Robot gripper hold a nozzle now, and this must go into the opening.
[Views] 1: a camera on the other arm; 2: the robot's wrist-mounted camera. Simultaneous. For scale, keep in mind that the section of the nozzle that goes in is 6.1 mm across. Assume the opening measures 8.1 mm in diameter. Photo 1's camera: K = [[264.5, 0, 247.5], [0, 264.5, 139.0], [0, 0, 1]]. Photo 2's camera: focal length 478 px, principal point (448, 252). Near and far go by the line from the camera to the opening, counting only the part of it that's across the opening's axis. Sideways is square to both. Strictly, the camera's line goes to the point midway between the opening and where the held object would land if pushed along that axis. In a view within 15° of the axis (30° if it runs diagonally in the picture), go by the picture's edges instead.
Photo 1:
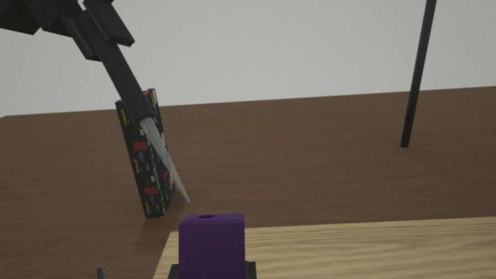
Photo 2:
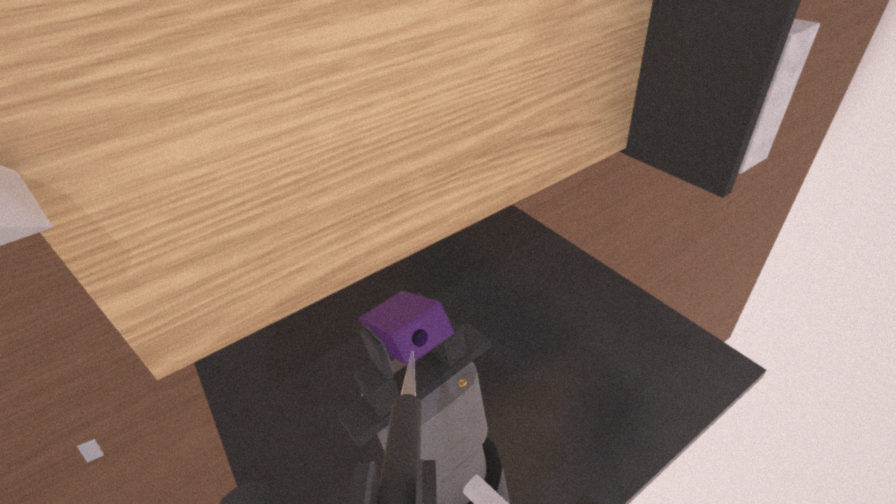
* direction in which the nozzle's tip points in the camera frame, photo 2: [-0.03, -0.22, 0.97]
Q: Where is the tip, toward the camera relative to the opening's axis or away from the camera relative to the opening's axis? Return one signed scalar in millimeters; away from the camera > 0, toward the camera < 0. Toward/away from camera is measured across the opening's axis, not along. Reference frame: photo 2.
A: -3.8
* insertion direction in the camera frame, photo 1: [0.02, 0.99, -0.10]
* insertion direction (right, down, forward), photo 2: [-0.49, -0.05, 0.87]
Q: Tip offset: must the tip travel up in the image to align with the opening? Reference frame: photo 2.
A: yes
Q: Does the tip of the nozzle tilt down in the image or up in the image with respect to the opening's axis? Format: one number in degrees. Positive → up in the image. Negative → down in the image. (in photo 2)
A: 22
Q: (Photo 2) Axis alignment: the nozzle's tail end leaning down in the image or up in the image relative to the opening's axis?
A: down
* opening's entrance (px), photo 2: (419, 337)
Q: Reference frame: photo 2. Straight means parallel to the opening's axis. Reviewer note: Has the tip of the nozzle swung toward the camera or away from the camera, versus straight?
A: The tip has swung 19° away from the camera.
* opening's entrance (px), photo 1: (206, 216)
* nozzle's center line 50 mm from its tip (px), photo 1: (139, 108)
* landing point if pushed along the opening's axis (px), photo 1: (189, 217)
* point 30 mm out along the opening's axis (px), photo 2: (453, 353)
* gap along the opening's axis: 6.5 mm
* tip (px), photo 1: (189, 202)
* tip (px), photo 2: (412, 351)
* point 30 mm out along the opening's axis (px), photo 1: (206, 149)
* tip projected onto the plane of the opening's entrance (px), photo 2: (406, 348)
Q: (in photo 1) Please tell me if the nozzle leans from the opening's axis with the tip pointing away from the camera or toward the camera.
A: toward
